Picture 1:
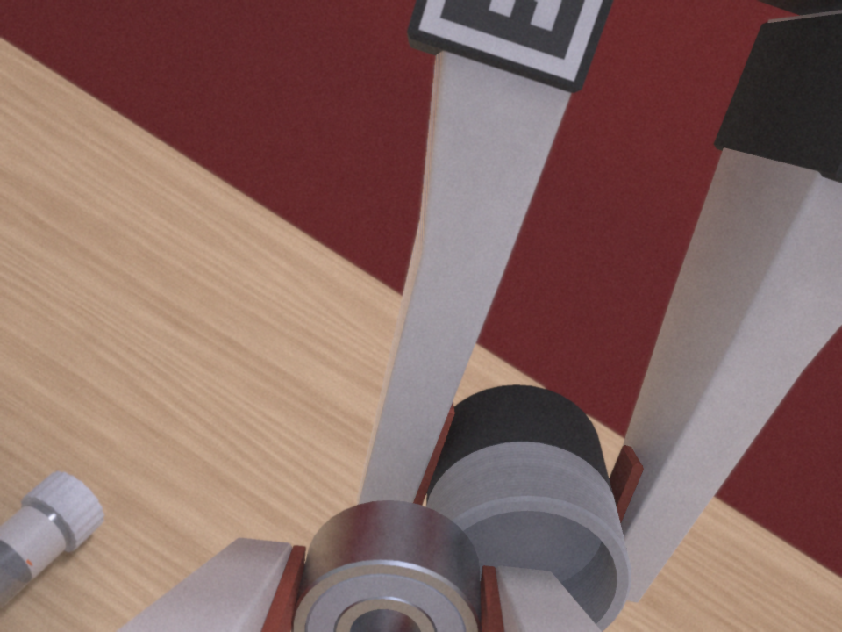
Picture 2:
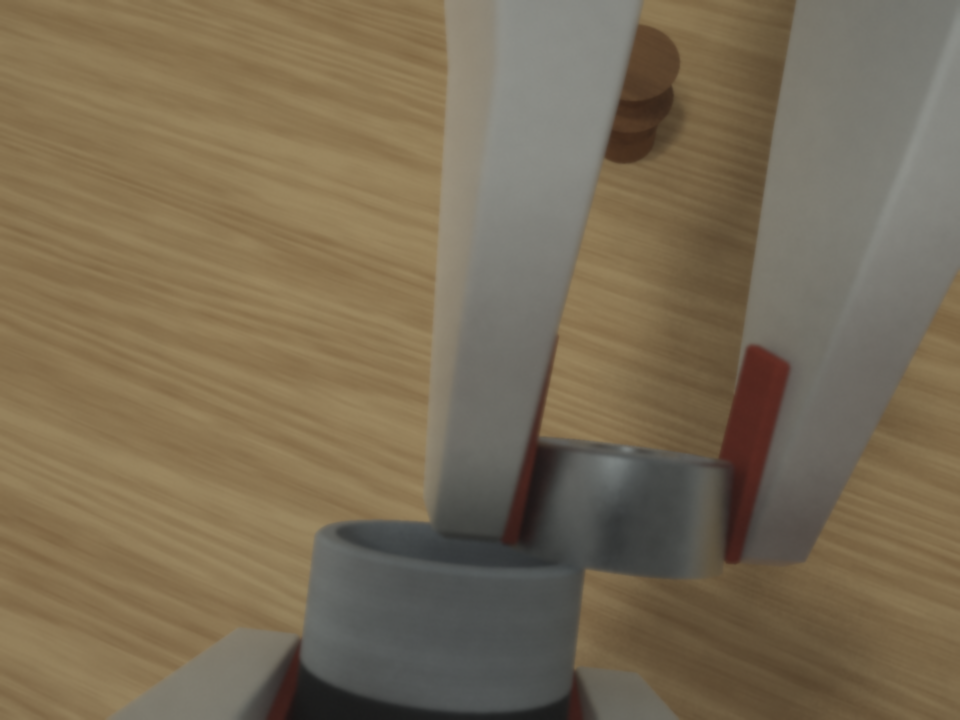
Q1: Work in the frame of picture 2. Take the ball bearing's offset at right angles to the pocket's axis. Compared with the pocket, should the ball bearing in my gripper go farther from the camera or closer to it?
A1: It should go closer to the camera.
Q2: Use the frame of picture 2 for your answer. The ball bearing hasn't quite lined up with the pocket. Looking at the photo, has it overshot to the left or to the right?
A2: It has overshot to the right.
